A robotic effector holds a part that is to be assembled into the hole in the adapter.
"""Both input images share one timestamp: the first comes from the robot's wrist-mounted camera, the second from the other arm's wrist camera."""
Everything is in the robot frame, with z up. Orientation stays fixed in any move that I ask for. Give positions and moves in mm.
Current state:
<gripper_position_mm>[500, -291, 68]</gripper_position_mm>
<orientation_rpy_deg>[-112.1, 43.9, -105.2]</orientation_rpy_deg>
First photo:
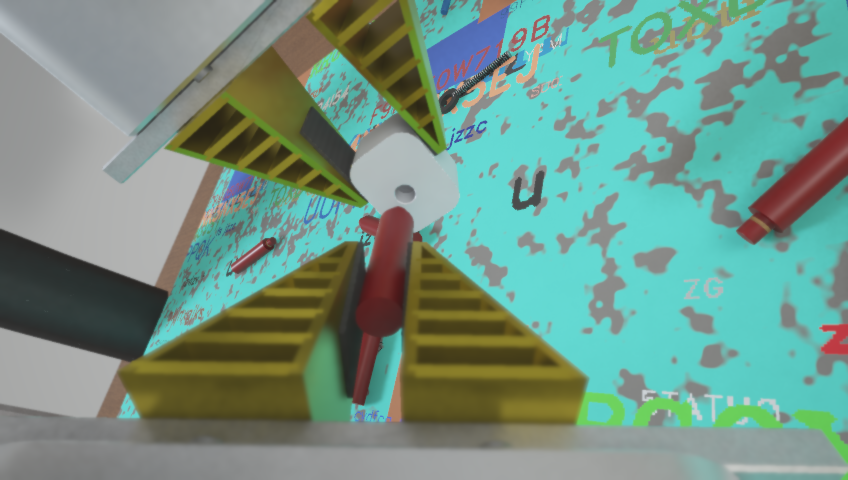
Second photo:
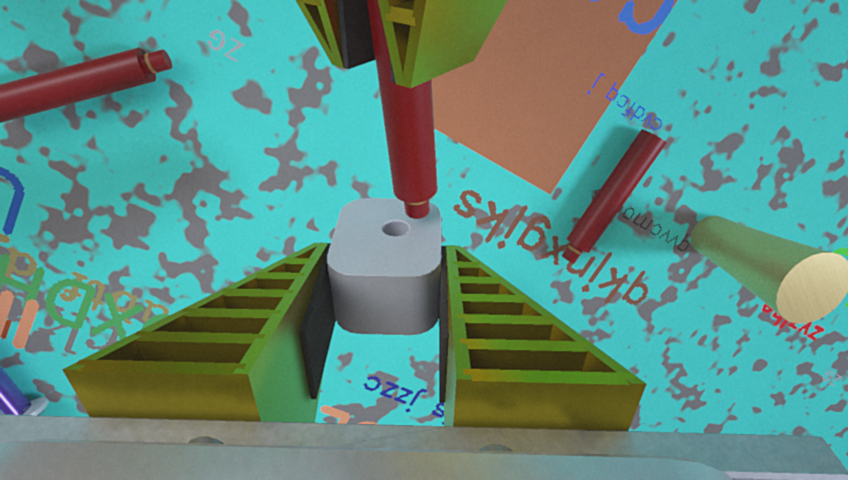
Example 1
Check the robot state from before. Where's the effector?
[500, -291, 68]
